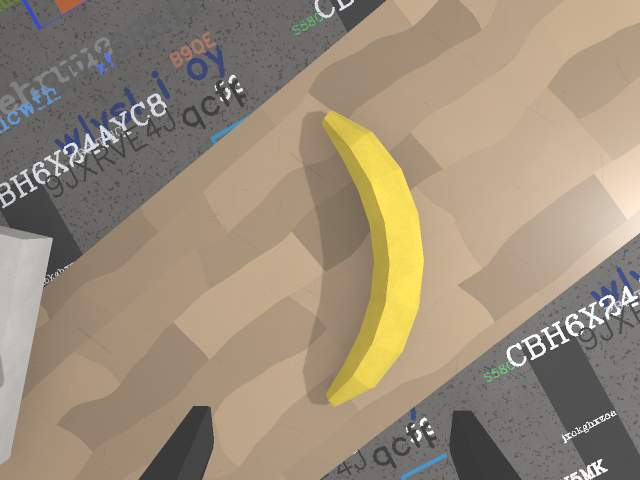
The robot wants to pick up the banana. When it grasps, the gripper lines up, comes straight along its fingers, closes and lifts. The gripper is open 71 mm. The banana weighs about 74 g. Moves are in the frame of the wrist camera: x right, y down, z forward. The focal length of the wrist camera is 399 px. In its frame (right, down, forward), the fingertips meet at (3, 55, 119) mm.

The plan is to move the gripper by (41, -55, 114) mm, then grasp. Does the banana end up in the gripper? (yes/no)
yes
